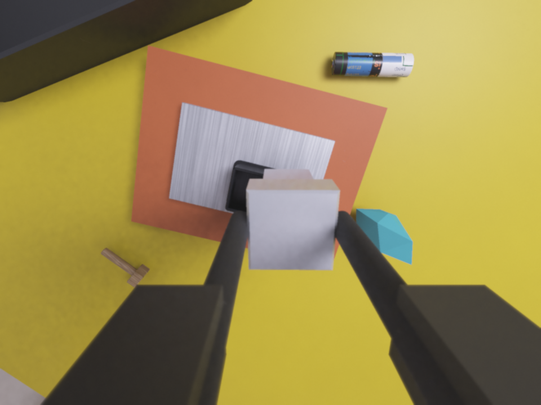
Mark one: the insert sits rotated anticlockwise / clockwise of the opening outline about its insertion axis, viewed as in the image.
anticlockwise
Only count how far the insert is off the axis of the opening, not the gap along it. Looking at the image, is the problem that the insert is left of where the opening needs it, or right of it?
It's right of it.
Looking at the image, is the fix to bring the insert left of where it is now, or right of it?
The fix is to bring it left.
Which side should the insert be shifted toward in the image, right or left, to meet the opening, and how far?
Left, 21.3 mm
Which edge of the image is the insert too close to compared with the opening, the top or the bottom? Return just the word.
top
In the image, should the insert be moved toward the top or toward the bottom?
Bottom
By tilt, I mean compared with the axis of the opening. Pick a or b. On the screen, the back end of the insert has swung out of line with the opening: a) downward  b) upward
a
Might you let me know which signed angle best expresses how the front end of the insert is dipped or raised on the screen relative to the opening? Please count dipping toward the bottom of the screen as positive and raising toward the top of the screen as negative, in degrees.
-2.9°
